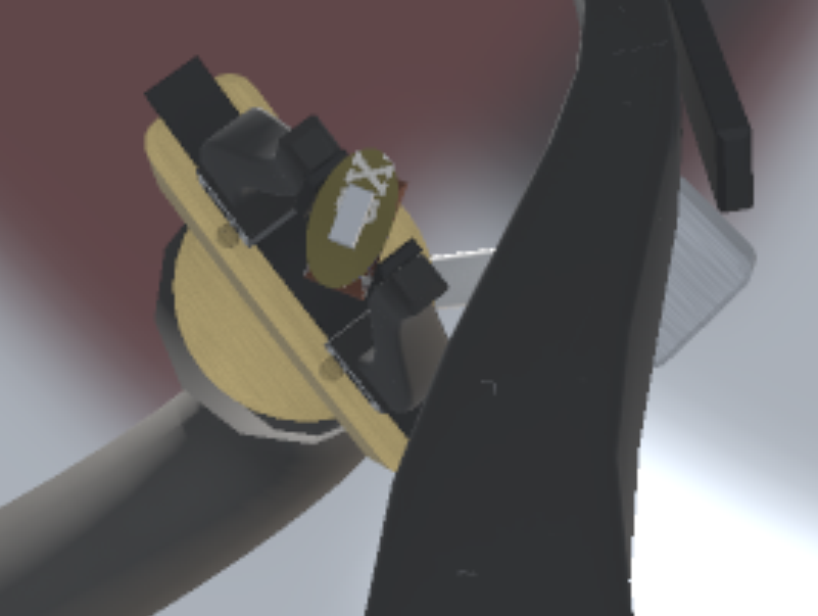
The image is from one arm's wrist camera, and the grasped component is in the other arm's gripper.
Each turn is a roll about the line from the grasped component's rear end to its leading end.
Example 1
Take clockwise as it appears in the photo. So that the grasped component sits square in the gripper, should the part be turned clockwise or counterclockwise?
Clockwise
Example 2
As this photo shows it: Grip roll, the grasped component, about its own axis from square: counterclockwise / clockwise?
Counterclockwise
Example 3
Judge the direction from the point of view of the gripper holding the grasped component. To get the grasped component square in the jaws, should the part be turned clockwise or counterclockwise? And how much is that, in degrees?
Counterclockwise, 31°
